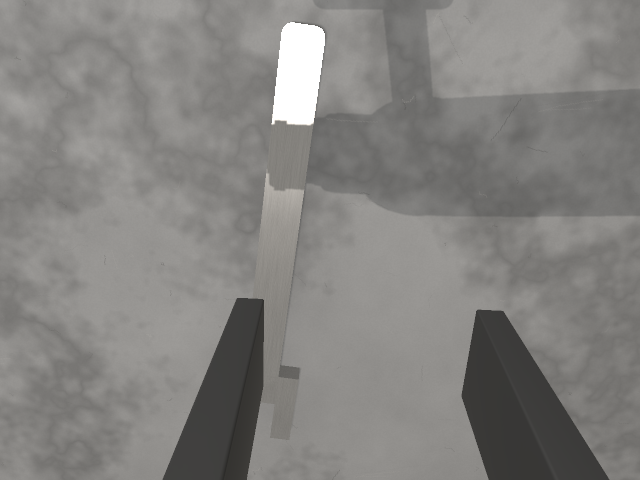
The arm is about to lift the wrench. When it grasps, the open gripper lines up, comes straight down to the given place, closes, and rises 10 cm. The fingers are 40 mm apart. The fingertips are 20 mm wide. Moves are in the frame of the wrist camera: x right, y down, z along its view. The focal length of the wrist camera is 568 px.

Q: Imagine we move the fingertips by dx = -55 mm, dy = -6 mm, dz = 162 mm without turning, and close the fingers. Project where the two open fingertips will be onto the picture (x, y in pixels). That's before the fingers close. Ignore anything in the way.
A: (183, 270) and (266, 274)

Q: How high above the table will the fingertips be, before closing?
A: 4 mm

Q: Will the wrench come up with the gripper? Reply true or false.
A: false

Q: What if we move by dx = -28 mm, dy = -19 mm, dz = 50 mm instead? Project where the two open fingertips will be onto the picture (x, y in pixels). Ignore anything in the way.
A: (181, 243) and (322, 250)

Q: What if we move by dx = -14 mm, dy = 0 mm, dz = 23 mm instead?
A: (213, 326) and (383, 335)

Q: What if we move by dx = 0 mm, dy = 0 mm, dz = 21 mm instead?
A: (272, 328) and (444, 336)

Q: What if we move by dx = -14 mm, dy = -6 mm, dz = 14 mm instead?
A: (206, 304) and (388, 313)

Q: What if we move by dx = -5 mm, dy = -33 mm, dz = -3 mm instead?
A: (233, 176) and (444, 186)

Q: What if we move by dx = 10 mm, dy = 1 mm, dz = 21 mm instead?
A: (316, 331) and (487, 340)
